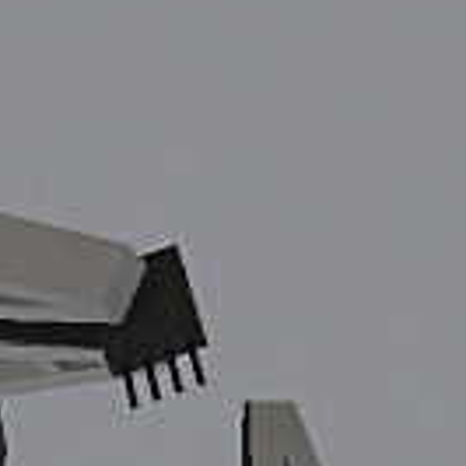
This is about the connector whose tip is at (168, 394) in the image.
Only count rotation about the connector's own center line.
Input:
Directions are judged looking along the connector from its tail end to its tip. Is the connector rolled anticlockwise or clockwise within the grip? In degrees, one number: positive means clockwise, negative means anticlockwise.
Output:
-12
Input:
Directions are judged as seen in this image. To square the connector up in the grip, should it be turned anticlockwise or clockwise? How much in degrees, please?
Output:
Anticlockwise, 12°
